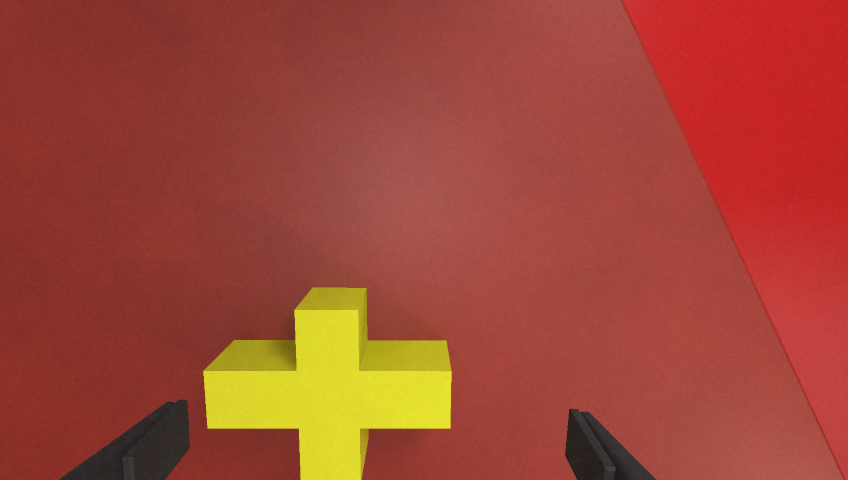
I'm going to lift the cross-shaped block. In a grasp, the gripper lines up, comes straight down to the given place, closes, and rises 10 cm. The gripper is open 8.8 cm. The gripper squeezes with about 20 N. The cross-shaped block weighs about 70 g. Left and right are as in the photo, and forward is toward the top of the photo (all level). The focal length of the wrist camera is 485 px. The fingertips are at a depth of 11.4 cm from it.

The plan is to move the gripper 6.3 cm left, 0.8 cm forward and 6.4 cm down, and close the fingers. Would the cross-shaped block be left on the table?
Yes

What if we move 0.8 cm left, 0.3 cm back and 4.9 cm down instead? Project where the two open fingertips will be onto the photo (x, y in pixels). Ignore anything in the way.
(235, 352) and (499, 358)

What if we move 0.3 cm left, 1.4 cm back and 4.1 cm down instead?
(241, 394) and (516, 401)
